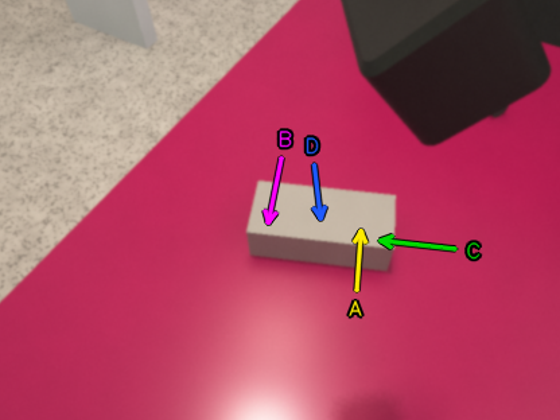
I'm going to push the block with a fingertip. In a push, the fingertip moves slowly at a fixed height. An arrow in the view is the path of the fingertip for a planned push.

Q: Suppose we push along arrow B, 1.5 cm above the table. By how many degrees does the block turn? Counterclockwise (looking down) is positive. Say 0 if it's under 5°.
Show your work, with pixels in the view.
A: The push goes from (281, 158) to (268, 222).
In the view, it goes mostly down.
The center of mass is at (321, 225).
The push's line passes left of the center of mass.
Pushing down, left of the center of mass, turns it counterclockwise.
Answer: 25
